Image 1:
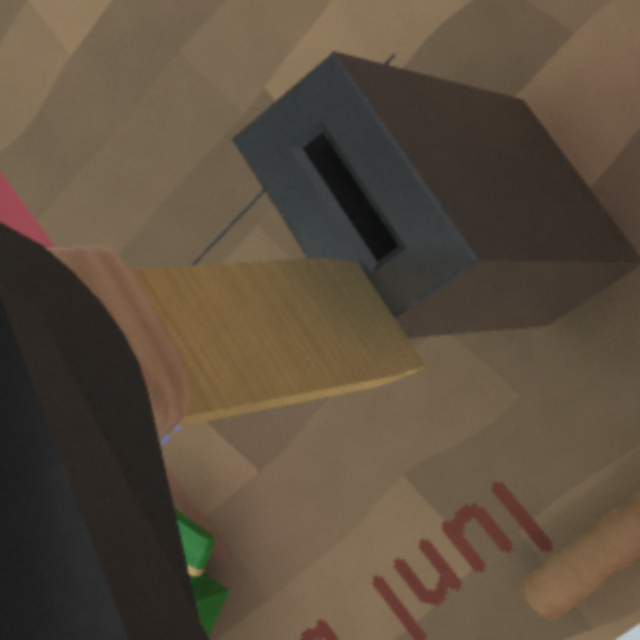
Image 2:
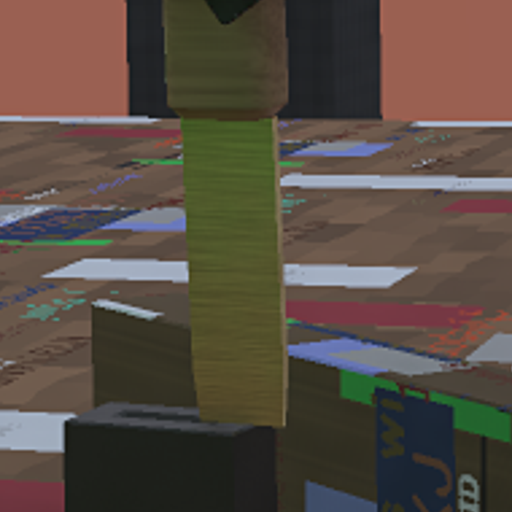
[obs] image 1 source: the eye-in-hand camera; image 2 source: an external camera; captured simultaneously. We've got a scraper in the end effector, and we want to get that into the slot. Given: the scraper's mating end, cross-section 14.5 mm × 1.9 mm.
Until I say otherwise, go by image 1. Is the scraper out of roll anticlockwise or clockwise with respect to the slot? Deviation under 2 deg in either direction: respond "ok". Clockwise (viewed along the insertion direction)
ok
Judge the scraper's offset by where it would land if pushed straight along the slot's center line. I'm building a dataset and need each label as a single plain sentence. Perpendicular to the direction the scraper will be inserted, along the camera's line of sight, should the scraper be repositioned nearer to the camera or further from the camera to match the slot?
It should be repositioned further from the camera.
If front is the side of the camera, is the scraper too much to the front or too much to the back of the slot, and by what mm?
Too much to the front, 5.4 mm.
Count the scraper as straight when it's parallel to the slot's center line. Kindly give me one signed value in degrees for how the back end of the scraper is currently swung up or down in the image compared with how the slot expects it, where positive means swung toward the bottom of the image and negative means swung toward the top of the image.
+2.3°
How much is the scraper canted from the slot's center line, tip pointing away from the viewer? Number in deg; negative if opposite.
-3.0
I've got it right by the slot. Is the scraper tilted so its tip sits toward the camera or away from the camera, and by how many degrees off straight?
Tip toward the camera, 3.0°
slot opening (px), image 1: (345, 195)
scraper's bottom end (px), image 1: (387, 315)
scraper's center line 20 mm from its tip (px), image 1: (287, 328)
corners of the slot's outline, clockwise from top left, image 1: (298, 147), (318, 131), (395, 246), (373, 262)
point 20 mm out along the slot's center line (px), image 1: (253, 187)
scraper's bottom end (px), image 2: (242, 423)
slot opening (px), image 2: (169, 417)
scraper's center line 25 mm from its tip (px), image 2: (235, 256)
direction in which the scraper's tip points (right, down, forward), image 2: [0.05, 0.99, 0.12]
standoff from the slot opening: 0.6 mm
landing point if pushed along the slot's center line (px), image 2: (242, 427)
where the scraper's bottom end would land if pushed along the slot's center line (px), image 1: (390, 315)
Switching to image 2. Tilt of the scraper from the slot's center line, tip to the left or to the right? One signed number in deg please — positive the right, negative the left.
1.5
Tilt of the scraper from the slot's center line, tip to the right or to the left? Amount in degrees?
1.5 deg right
